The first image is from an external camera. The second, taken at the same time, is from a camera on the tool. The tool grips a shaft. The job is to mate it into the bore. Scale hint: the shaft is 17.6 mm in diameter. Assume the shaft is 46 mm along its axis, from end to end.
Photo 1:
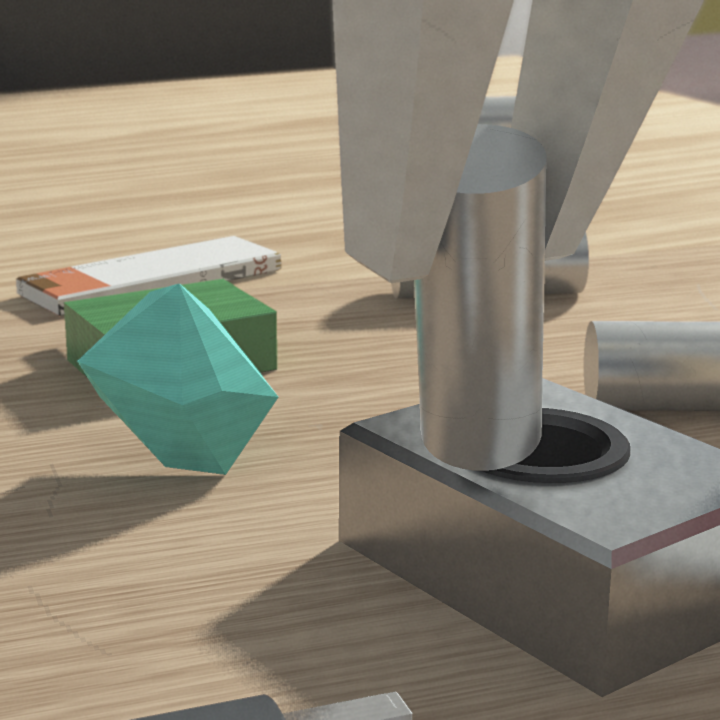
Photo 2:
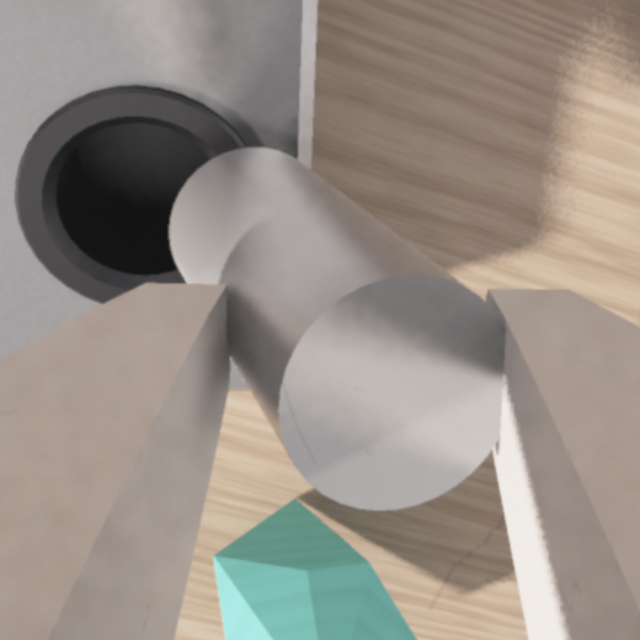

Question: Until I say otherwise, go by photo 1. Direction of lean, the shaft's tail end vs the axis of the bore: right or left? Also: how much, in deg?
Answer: 2° left

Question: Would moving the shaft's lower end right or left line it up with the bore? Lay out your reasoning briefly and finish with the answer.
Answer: Leading end at [481, 430], bore at [540, 439]
Gap along the axis ≈ 4.3 mm
Pushed straight in, it lands at [480, 457]
Its miss has a component of 59.9 px left
Scale that way ≈ 6.72 px/mm
Offset = 59.9 / 6.72 = 8.9 mm
=> right

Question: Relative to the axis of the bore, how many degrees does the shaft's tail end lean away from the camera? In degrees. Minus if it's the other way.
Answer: -18

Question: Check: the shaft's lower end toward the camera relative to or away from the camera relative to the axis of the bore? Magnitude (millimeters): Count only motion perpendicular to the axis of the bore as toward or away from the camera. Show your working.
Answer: Photo 1: leading end at [481, 430], bore at [540, 439]
Photo 2: leading end at [251, 228], bore at [140, 206]
Let g be the gap along the axis, d the offset away from photo 1's camera, and s the offset to the right in photo 1
s ≈ -8.9 mm
In photo 1 it looks 0.7 mm out along the axis: 0.92 g + 0.38 d + 0.01 s = 0.7
In photo 2 it looks -0.5 mm out along the axis: 0.44 g + 0.77 d - 0.46 s = -0.5
Solving: g = 4.3 mm, d = -8.5 mm
=> 8.5 mm toward
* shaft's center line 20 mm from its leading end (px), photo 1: [479, 319]
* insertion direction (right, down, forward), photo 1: [-0.01, 0.94, 0.34]
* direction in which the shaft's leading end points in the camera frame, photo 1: [0.06, 0.79, 0.61]
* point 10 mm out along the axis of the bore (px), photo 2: [130, 249]
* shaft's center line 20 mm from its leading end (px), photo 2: [302, 285]
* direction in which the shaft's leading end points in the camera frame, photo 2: [-0.31, -0.26, 0.91]
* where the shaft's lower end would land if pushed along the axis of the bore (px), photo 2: [252, 211]

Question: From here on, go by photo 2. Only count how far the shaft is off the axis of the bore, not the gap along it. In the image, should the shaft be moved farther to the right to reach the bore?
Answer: No
